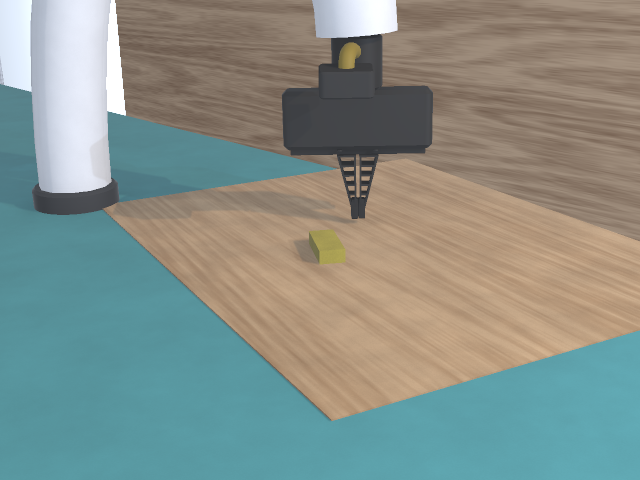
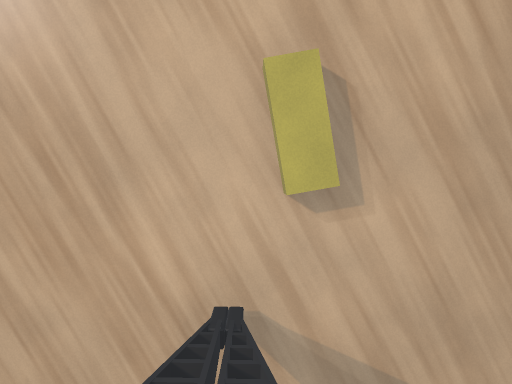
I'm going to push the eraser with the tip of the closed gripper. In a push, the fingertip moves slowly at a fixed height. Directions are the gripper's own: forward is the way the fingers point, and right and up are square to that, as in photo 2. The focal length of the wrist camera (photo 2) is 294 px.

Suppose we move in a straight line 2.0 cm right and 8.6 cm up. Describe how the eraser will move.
It slides along with almost no turn.

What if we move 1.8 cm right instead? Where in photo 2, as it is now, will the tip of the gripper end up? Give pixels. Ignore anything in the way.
(267, 315)
